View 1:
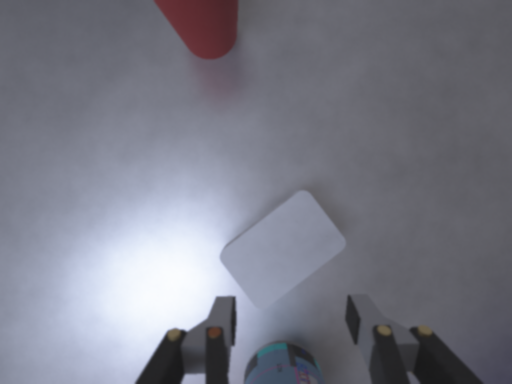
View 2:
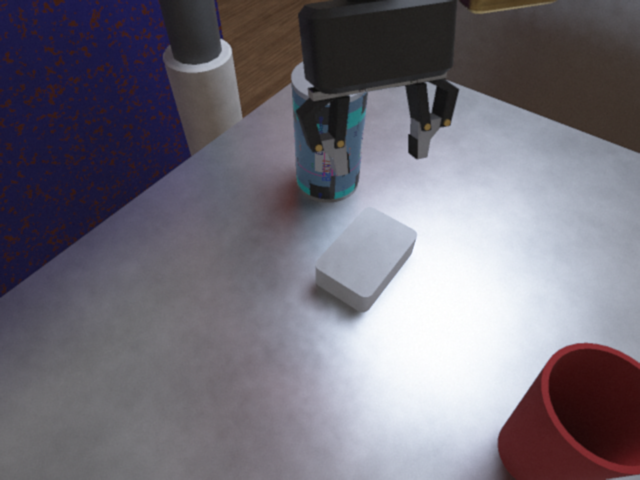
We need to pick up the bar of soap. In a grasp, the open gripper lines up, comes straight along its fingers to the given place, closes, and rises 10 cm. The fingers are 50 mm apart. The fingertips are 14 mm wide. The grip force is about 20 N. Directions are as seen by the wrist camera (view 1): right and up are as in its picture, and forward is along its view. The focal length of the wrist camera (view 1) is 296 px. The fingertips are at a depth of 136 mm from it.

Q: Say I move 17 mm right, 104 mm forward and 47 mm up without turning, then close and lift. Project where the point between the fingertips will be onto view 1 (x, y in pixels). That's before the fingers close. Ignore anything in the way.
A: (296, 199)

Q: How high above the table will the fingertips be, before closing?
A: 12 mm

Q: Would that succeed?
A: No
